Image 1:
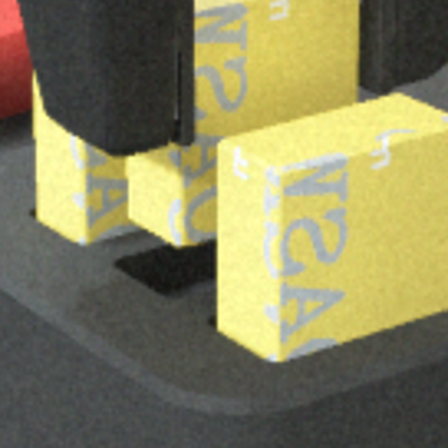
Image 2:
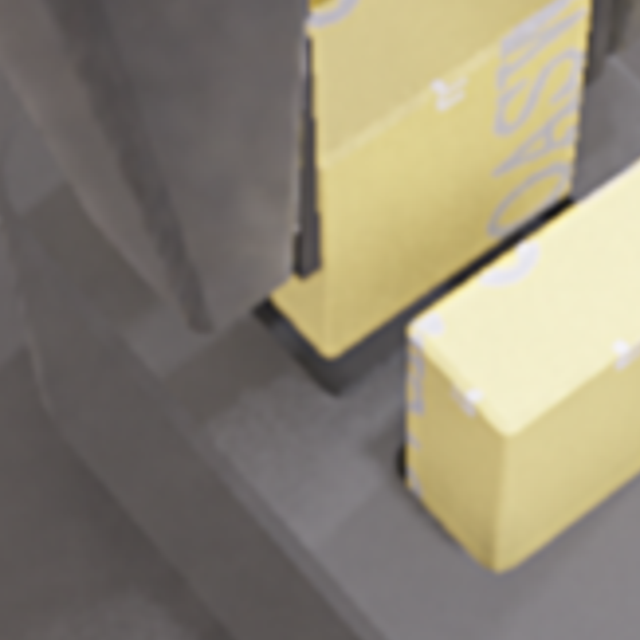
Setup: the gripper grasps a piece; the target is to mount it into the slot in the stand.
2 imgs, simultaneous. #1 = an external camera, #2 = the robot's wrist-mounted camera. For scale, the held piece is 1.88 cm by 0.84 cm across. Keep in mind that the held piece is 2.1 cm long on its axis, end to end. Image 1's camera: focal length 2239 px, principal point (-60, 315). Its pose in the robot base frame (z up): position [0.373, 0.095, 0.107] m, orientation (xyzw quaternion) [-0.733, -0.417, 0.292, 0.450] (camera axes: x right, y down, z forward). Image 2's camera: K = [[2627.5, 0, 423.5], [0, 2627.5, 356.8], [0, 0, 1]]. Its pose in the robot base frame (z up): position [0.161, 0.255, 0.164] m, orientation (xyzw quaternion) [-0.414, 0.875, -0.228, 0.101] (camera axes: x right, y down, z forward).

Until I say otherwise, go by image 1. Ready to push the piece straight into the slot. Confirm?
Yes. It's lined up and straight, so guide it straight in.

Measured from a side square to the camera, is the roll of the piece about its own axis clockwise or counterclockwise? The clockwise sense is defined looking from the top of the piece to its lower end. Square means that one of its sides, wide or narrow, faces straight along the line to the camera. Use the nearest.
Counterclockwise

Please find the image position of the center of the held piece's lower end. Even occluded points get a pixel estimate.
(241, 211)

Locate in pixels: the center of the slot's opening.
(235, 253)

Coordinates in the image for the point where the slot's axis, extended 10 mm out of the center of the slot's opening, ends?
(235, 147)

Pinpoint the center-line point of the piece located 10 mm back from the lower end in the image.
(242, 103)

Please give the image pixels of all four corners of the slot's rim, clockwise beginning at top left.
(106, 262), (293, 209), (363, 244), (171, 301)

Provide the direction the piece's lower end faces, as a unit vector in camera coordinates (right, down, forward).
[0.05, 0.90, 0.43]

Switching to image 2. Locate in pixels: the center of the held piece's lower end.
(408, 228)

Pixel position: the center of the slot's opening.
(416, 257)

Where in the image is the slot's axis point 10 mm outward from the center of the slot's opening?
(418, 168)

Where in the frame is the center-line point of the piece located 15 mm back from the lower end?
(409, 83)

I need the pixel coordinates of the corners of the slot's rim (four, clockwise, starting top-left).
(233, 292), (491, 116), (596, 222), (337, 407)

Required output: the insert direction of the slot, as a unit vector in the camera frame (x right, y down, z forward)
[-0.01, 0.48, 0.88]

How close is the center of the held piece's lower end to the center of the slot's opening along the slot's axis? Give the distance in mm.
4 mm

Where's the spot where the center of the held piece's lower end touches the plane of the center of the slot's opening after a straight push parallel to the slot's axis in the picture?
(407, 262)

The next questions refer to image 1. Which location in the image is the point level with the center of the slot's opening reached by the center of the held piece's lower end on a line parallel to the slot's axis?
(241, 252)
